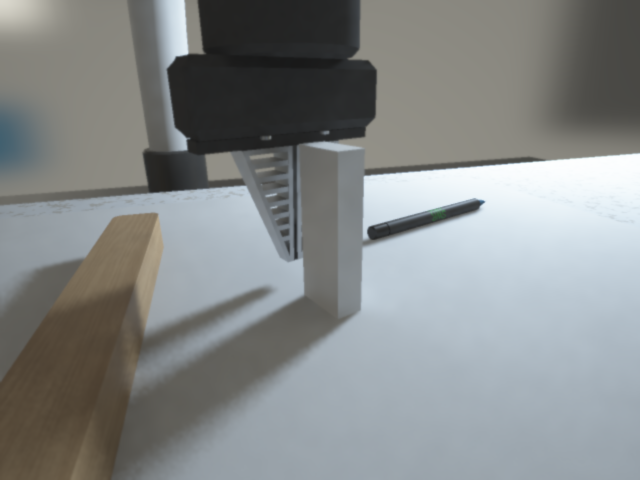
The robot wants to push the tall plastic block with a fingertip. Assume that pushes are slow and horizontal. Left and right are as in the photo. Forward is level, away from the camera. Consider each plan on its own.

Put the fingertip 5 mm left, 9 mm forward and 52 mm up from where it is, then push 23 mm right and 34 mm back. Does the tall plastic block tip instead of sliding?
Yes

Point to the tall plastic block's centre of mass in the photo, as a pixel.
(331, 229)

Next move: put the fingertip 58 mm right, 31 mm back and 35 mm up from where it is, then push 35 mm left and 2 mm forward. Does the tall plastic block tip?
Yes.

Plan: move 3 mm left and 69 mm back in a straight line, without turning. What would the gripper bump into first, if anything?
The tall plastic block
